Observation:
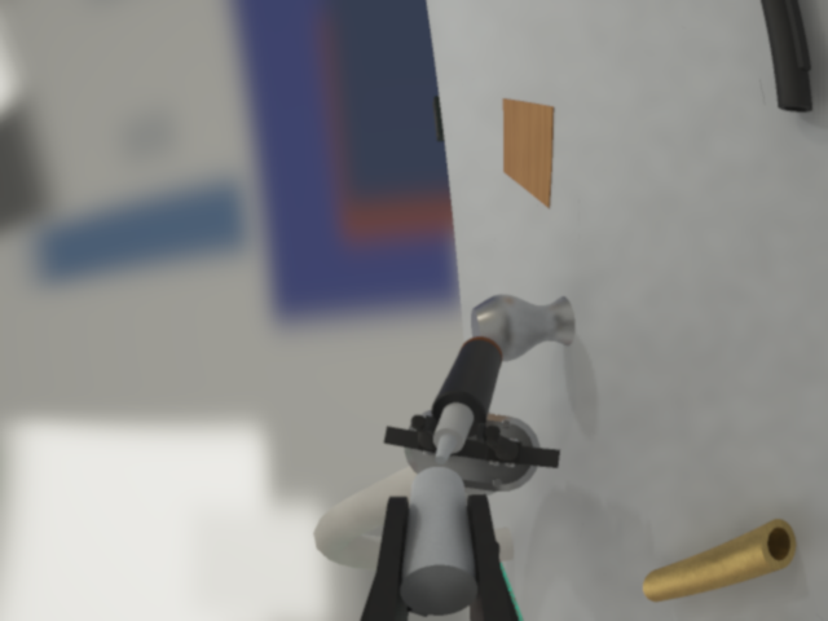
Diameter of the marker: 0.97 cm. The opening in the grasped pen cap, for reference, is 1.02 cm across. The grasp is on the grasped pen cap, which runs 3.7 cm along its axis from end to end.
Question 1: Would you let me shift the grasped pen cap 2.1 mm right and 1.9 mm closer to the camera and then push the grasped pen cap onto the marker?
Not yet. That move goes the wrong way. Swing the grasped pen cap's back end 11 degrees left and 17 degrees farther from the camera, pivoting on its leading end. Shift the grasped pen cap 2.1 mm left and 1.9 mm closer to the camera. Then slide it straight on.
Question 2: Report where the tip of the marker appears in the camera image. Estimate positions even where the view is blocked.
(440, 460)
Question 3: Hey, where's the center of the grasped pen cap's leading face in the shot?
(437, 488)
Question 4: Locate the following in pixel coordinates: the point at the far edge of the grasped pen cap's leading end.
(430, 509)
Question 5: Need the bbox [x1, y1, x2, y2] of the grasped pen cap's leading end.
[411, 466, 463, 510]
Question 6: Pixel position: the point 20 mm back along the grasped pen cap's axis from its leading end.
(438, 535)
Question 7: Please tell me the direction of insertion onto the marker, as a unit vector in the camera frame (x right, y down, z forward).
[0.30, -0.30, 0.91]
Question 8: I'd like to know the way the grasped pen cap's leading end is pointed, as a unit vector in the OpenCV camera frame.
[0.05, -0.08, 1.00]
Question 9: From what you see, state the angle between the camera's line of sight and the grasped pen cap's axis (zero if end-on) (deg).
30
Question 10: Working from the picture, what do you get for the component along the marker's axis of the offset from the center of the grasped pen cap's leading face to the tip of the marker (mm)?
8.6
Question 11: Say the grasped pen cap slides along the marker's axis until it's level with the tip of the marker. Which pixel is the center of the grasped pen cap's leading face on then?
(445, 467)
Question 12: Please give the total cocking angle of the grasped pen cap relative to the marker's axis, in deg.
20
